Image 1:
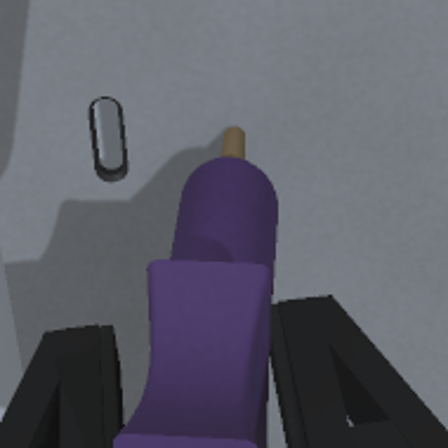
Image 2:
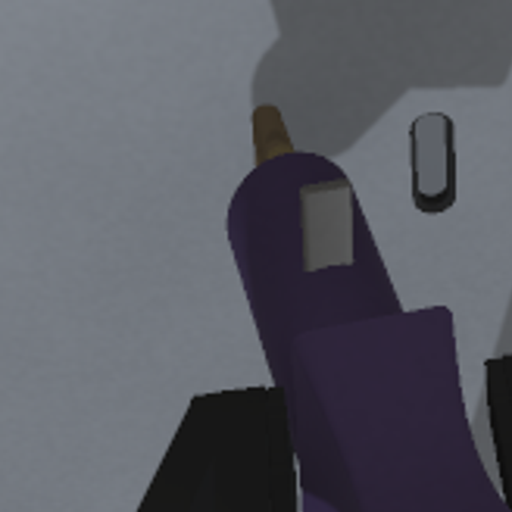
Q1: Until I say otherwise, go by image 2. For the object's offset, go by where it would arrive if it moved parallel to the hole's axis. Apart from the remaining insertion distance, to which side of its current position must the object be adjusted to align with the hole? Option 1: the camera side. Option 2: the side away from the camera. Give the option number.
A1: 2
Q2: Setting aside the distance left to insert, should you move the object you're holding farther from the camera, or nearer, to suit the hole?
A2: Farther
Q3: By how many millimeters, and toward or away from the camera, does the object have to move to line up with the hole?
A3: 3.7 mm away from the camera.
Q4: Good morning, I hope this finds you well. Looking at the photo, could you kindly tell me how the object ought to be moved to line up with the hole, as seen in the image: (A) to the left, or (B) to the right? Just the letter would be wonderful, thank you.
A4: B
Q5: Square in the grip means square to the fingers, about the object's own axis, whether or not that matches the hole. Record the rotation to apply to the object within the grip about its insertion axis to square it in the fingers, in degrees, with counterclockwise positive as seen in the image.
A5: +5°
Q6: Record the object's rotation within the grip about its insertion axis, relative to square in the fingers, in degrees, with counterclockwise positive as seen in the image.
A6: -5°
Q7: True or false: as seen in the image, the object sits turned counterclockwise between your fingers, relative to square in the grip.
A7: False
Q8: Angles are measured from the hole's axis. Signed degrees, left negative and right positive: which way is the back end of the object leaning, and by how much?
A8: +9°
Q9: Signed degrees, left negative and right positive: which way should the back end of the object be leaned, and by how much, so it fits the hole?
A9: -9°
